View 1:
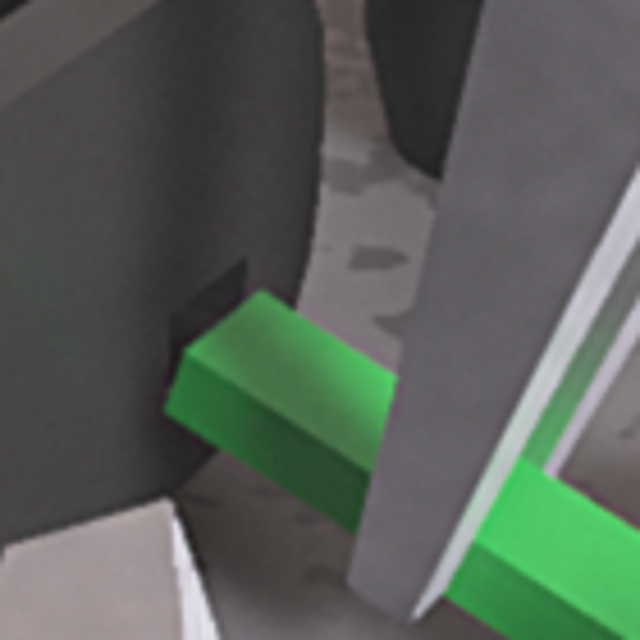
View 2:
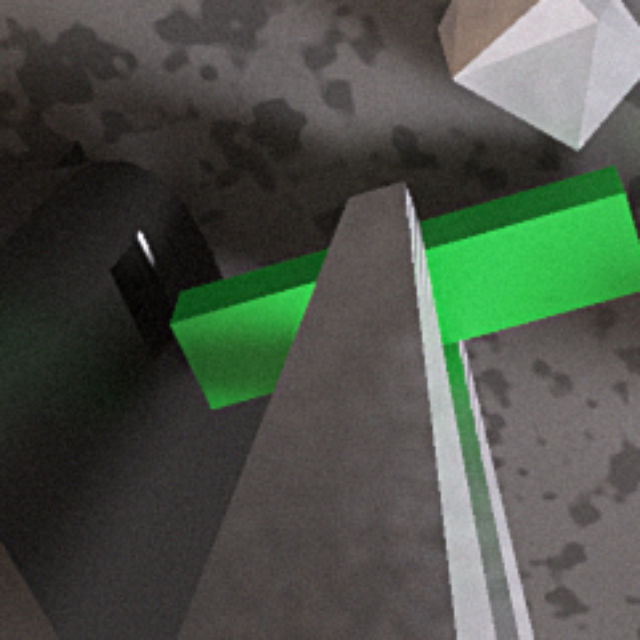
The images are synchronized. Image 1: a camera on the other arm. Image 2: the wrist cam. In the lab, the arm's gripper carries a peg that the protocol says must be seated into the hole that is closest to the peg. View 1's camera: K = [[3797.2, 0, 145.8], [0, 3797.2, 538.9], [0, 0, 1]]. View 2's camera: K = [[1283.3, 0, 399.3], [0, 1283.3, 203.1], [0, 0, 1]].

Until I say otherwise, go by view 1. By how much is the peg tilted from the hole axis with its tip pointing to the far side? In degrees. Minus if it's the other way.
-9.3
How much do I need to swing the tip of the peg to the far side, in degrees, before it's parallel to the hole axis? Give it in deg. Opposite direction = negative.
9.3
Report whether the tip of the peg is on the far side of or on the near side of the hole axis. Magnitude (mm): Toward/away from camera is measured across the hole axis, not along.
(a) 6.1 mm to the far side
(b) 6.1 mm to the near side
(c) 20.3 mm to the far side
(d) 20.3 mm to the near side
b
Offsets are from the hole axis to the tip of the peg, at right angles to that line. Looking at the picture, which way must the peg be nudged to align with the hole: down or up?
Up
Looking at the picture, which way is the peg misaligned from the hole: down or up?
Down
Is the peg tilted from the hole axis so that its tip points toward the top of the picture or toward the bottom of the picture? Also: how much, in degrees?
Up, 12.0°
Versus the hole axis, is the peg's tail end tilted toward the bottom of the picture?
Yes
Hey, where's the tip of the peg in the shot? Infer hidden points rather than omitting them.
(213, 350)
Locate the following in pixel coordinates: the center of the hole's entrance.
(209, 322)
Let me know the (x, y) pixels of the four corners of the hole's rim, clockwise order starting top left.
(171, 317), (249, 255), (246, 327), (169, 390)
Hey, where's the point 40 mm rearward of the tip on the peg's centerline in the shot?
(624, 617)
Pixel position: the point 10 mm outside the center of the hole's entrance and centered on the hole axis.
(312, 360)
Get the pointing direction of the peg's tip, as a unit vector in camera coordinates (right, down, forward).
[-0.80, -0.54, 0.27]
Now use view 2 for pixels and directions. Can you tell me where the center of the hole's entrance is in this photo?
(148, 298)
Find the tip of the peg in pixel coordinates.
(196, 350)
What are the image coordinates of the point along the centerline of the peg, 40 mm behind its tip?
(554, 248)
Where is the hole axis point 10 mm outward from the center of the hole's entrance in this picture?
(228, 286)
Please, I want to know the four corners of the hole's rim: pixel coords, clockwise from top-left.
(140, 235), (182, 323), (156, 362), (111, 271)
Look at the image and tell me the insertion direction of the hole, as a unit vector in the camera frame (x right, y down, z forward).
[-0.91, 0.15, 0.38]
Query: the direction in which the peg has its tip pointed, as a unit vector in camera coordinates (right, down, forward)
[-0.95, 0.28, 0.15]
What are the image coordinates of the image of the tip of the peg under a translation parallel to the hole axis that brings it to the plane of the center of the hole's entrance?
(162, 354)
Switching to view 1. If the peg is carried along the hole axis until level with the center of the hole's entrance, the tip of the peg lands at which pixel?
(170, 334)
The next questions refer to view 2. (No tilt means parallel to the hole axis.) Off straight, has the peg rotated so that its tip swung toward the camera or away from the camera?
Toward the camera
